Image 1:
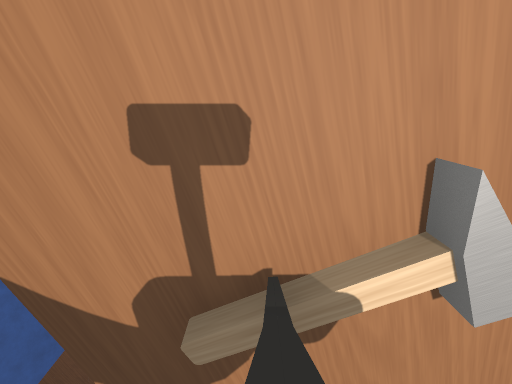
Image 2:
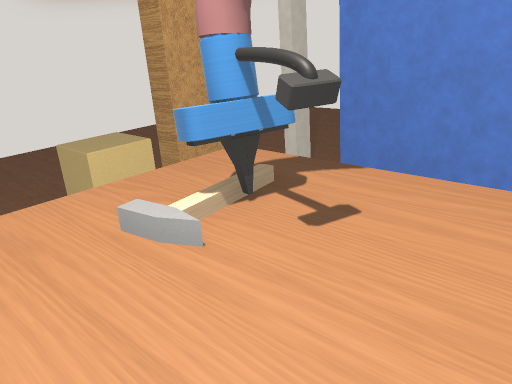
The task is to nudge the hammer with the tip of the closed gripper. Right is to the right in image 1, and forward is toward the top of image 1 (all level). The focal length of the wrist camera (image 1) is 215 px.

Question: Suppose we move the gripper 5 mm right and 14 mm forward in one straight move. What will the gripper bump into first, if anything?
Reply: Nothing

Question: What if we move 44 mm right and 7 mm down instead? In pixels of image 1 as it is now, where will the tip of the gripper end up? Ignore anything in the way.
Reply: [336, 275]

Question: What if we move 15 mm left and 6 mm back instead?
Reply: [250, 289]
